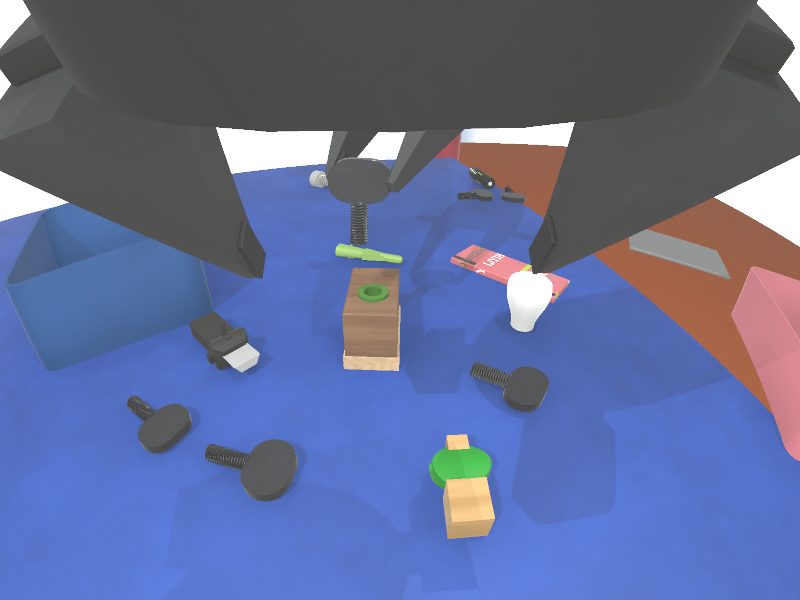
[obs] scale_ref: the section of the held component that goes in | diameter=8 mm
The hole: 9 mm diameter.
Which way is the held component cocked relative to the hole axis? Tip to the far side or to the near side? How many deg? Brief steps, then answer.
If it were straight, the held component would be seen about 65° from end-on
It's seen about 70° from end-on
Its back end leans 70 - 65 = 5° to the far side, so its tip points to the near side
So: 5° to the near side
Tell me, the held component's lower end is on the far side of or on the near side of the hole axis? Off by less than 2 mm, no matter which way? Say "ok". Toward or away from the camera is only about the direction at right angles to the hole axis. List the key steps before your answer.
Tip at (358, 243), hole at (373, 291)
Gap along the axis ≈ 27.9 mm
Pushed straight in, it lands at (360, 295)
Its miss has a component of 3.5 px to the near side
Scale that way ≈ 1.08 px/mm
Offset = 3.5 / 1.08 = 3.2 mm
So: near side
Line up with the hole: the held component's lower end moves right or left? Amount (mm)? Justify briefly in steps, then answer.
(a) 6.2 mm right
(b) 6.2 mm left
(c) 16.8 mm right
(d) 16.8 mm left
Tip at (358, 243), hole at (373, 291)
Gap along the axis ≈ 27.9 mm
Pushed straight in, it lands at (360, 295)
Its miss has a component of 12.7 px left
Scale that way ≈ 2.04 px/mm
Offset = 12.7 / 2.04 = 6.2 mm
So: a
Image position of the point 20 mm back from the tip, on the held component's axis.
(359, 200)
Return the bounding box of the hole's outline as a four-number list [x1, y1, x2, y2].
[363, 286, 382, 296]
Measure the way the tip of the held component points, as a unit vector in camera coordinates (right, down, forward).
[-0.05, 0.89, 0.46]
